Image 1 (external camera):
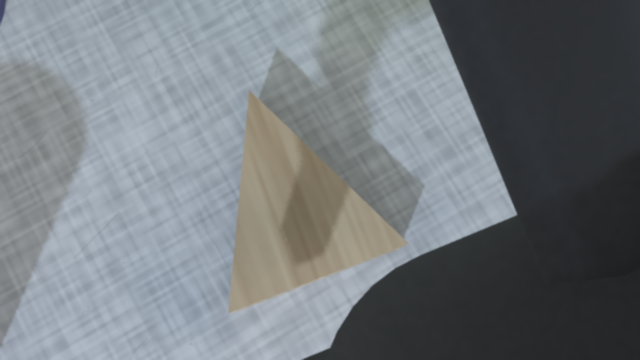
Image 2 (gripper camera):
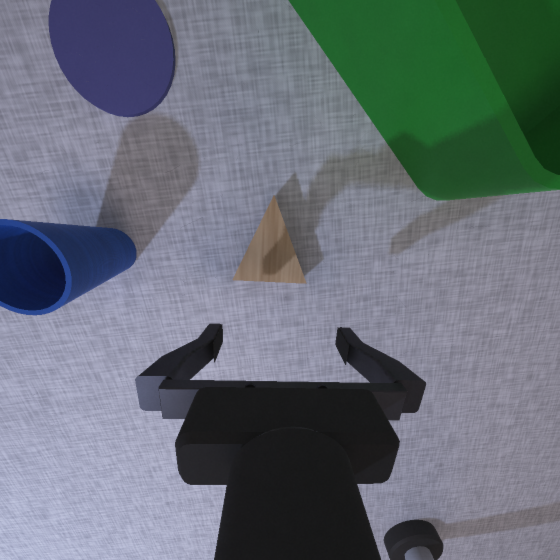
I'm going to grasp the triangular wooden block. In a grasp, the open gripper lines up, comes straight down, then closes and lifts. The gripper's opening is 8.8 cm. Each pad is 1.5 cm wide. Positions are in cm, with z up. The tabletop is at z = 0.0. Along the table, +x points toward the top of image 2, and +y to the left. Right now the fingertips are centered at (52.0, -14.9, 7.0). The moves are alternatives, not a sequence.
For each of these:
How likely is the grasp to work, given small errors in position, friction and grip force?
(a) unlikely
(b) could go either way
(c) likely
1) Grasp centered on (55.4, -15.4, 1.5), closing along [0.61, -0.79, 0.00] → b
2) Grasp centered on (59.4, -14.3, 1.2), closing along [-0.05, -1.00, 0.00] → c
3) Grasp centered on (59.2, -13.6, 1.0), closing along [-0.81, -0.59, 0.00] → a
